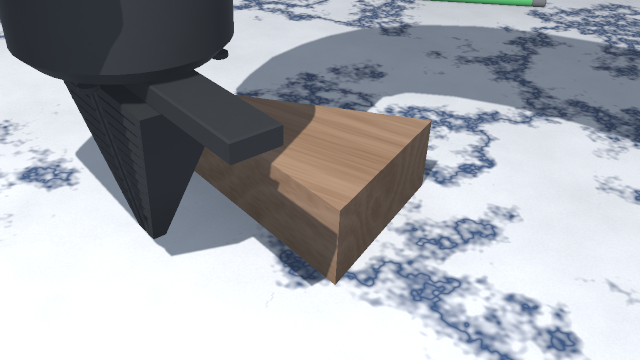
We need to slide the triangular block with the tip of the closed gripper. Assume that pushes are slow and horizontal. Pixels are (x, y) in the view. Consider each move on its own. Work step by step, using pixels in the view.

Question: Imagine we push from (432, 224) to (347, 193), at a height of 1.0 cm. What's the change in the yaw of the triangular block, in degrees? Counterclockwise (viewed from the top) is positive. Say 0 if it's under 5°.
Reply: Center of mass: (302, 166)
The line of the push goes through the center of mass.
That leaves almost no lever to turn it.
Answer: 0

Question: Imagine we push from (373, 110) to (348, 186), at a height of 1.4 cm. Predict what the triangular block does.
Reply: Center of mass: (302, 166)
Looking along the push, its line passes 1.9 cm left of the center of mass.
Pushing on the left turns it clockwise.
Answer: It slides, and turns clockwise by about 40° (seen from above).

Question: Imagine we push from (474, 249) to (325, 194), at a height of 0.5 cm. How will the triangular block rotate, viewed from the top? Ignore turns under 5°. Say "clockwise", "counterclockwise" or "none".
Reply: Center of mass: (302, 166)
Looking along the push, its line passes 0.1 cm right of the center of mass.
That leaves almost no lever to turn it.
Answer: none
